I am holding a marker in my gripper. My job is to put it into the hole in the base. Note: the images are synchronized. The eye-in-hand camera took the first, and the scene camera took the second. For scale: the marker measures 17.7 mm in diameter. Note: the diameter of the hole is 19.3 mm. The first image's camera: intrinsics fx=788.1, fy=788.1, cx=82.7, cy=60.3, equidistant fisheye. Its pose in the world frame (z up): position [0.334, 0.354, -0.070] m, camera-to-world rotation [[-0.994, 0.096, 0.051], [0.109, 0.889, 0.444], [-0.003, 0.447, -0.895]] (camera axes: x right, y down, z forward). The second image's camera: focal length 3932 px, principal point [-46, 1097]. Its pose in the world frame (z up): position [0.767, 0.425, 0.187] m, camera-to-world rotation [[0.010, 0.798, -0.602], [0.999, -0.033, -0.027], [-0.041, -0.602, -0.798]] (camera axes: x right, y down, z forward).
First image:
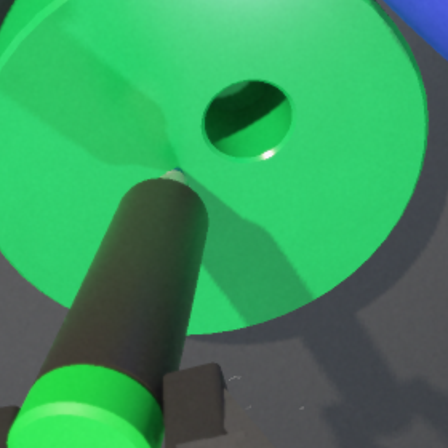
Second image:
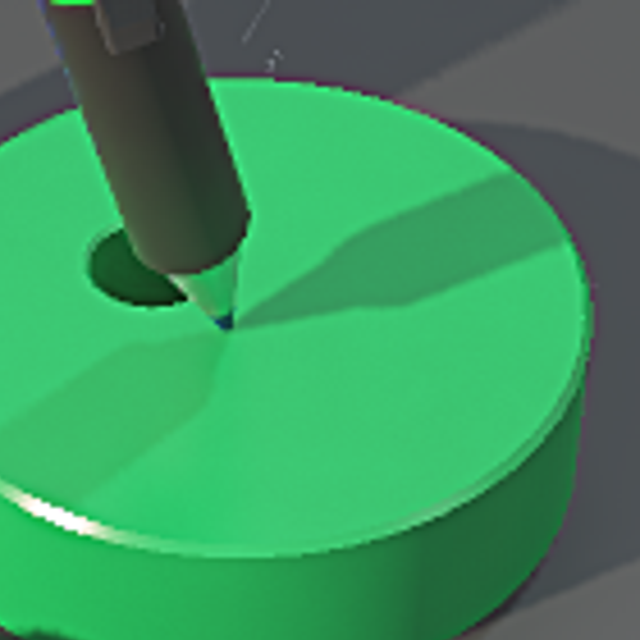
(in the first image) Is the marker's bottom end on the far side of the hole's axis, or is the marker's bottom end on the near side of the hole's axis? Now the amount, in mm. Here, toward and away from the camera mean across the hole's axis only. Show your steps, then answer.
The first image: leading end at [178, 170], hole at [249, 122]
The second image: leading end at [227, 327], hole at [153, 260]
Let g be the gap along the axis, d the offset away from the first image's camera, and s the offset to the right in the first image
s ≈ -17.5 mm
In the first image it looks 4.9 mm out along the axis: 0.55 g + 0.83 d + 0.08 s = 4.9
In the second image it looks -9.8 mm out along the axis: 0.75 g + 0.15 d + 0.64 s = -9.8
Solving: g = 0.4 mm, d = 7.3 mm
Final answer: far side, 7.3 mm
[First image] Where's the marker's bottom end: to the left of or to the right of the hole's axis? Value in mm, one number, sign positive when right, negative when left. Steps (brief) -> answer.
Leading end at [178, 170], hole at [249, 122]
Gap along the axis ≈ 0.4 mm
Pushed straight in, it lands at [178, 169]
Its miss has a component of 80.8 px left
Scale that way ≈ 4.61 px/mm
Offset = 80.8 / 4.61 = 17.5 mm
Final answer: -17.5
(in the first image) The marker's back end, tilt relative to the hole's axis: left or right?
left
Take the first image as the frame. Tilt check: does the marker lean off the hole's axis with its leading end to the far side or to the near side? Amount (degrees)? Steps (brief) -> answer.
Leading end at [178, 170]
50 mm back along its center line: [141, 284]
If it were straight, that would be at [206, 337]
The difference has a component of 55.8 px to the near side
At about 4.24 px/mm, that's 55.8 / 4.24 = 13.2 mm
Its back end leans asin(13.2 / 50) = 15° that way, so its leading end points to the far side
Final answer: far side, 15 degrees
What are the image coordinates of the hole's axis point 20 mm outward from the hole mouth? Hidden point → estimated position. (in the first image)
[267, 175]
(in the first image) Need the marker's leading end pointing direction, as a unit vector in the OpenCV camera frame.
[0.23, -0.24, 0.94]
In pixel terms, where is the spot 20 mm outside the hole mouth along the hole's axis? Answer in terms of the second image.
[152, 155]
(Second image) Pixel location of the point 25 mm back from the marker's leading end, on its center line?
[190, 226]
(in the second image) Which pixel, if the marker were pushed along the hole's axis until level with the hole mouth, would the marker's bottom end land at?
[226, 329]
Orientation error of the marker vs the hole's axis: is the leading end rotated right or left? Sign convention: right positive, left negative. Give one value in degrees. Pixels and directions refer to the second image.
+13
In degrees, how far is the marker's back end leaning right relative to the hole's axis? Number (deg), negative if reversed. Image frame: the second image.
-13
